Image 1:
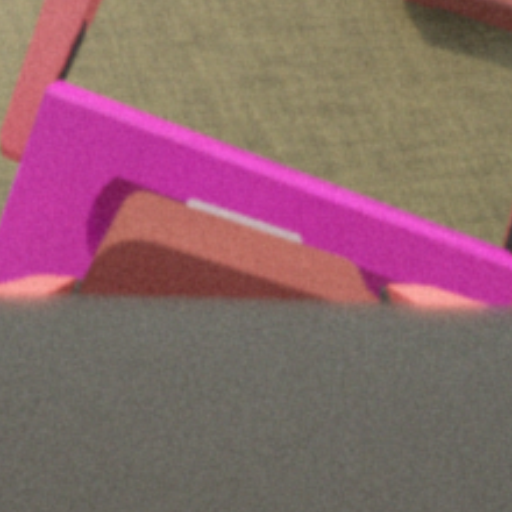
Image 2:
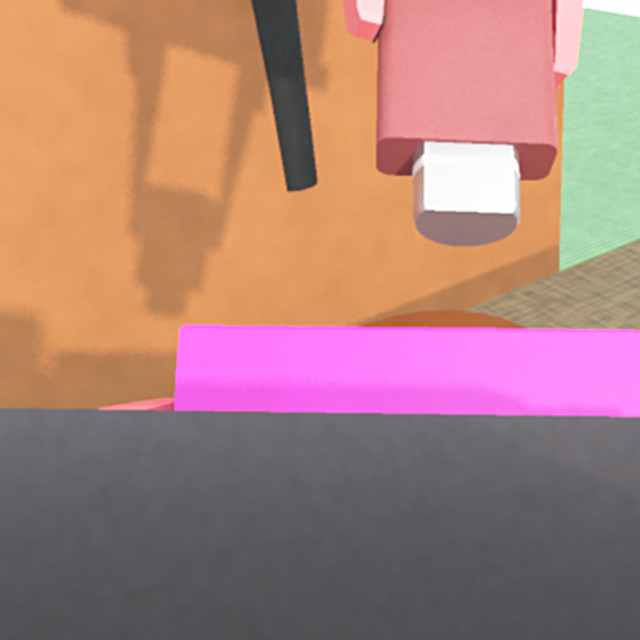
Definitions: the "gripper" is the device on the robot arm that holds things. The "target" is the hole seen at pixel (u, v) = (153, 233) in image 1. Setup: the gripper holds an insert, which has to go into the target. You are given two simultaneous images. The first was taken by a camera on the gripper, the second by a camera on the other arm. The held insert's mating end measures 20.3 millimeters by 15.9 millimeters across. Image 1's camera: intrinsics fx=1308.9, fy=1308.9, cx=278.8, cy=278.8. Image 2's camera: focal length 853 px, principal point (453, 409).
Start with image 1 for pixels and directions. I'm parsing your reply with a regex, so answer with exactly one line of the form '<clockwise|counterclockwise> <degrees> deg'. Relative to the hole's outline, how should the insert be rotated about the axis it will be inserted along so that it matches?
clockwise 2 deg

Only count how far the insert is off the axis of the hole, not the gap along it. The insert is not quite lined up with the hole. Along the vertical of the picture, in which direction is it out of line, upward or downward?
Upward

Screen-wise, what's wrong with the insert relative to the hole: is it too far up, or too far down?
It's too far up on the screen.

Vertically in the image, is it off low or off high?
High

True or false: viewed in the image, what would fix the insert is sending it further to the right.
False
